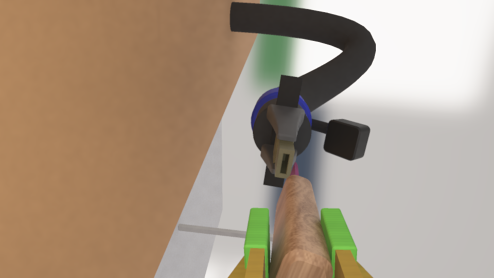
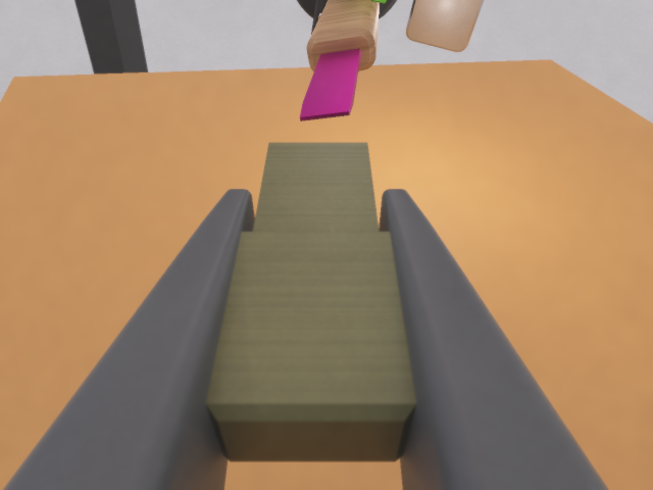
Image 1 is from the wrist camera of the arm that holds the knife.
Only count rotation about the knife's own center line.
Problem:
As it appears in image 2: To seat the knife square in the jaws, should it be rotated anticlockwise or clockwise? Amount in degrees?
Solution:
Clockwise, 21 degrees
